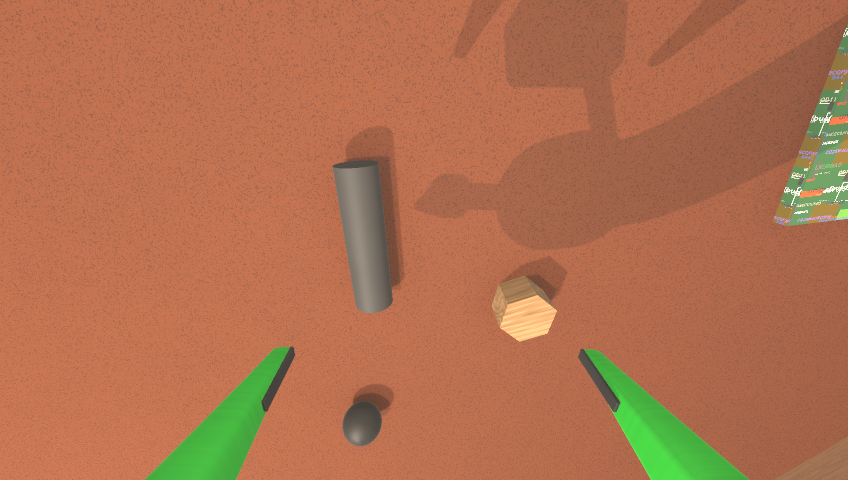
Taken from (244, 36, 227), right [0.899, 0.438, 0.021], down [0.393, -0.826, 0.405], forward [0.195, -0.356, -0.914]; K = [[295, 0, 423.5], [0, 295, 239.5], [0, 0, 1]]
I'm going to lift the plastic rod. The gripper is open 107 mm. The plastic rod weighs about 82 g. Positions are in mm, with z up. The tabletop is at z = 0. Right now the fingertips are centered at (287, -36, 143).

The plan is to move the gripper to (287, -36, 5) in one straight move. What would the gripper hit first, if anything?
The plastic rod

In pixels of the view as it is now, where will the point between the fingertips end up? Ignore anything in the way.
(427, 222)

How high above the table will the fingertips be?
5 mm

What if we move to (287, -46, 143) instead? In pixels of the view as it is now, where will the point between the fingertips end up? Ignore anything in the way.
(427, 368)

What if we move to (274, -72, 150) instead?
(367, 418)

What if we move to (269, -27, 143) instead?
(406, 318)

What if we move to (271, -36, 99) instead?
(405, 276)
